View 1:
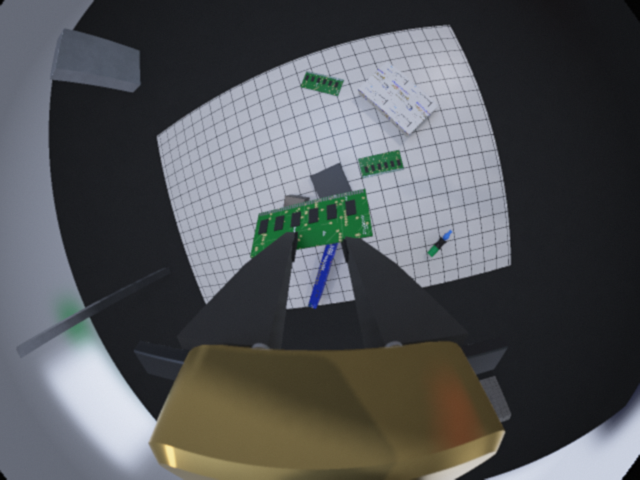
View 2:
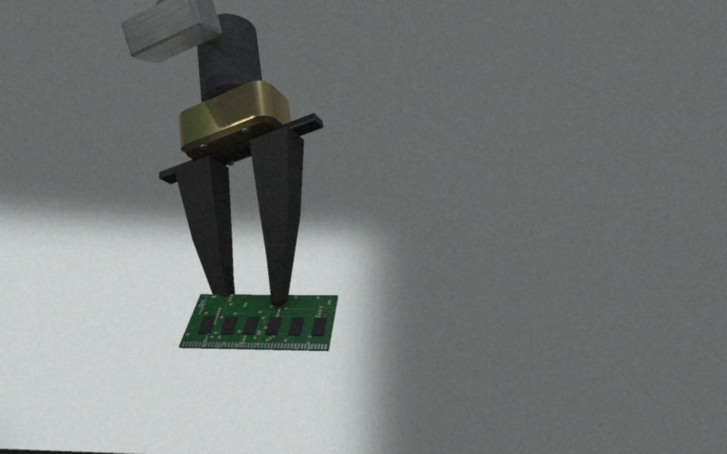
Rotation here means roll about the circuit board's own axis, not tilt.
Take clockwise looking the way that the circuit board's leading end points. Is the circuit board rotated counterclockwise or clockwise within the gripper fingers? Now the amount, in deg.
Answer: Counterclockwise, 20°
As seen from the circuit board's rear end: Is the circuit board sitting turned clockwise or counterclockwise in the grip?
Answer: Counterclockwise
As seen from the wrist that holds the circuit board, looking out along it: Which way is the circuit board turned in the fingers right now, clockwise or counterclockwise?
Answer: Counterclockwise
